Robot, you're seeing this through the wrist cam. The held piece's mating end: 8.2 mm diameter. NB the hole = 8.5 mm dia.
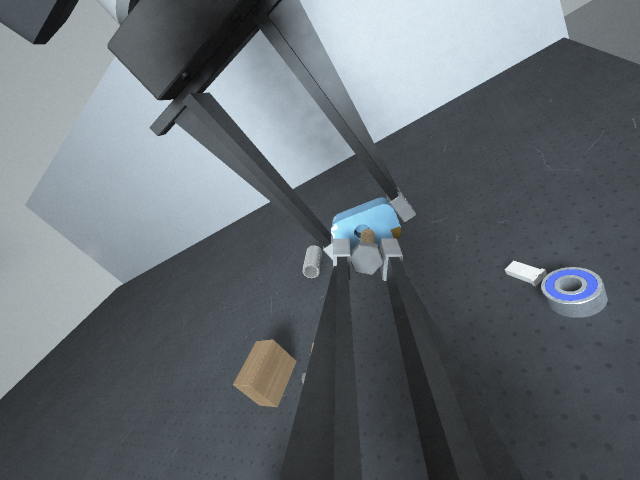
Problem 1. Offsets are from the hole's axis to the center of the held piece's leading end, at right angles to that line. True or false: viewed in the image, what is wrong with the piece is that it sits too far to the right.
True
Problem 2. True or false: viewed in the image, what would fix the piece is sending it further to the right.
False
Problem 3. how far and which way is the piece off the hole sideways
2.8 mm right
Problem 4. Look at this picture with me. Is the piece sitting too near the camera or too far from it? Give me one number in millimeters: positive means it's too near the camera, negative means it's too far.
-1.8 mm
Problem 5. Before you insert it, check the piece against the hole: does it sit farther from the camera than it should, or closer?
Farther
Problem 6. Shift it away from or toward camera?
Toward
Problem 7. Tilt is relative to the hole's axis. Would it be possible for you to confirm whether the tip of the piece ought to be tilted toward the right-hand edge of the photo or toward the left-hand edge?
It ought to be tilted toward the left-hand edge.
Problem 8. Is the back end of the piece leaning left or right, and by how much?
Left, 5°
